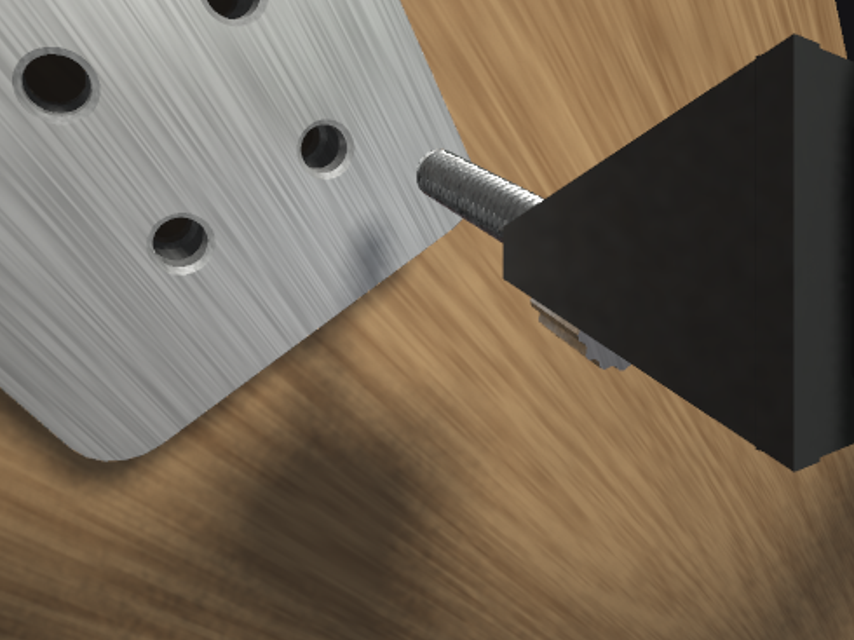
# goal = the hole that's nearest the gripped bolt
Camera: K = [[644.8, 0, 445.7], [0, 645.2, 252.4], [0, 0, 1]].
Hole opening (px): (326, 149)
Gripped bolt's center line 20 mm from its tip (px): (481, 197)
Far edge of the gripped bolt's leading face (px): (453, 180)
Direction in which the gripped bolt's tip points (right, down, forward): [-0.50, -0.37, 0.78]
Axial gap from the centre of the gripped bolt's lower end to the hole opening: 33.3 mm
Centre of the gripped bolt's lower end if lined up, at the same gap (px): (378, 174)
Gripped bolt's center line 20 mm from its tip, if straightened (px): (481, 190)
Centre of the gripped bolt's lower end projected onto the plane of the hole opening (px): (378, 148)
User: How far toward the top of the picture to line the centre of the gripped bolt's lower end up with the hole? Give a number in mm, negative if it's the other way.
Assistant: -6.0
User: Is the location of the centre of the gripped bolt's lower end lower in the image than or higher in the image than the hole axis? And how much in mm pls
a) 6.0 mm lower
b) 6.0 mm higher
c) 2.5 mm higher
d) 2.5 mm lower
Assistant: b
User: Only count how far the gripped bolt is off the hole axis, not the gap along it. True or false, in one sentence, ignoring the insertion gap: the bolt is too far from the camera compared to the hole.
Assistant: True, it is too far from the camera.
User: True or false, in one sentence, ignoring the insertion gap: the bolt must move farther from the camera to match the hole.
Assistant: False, it must not move farther from the camera.
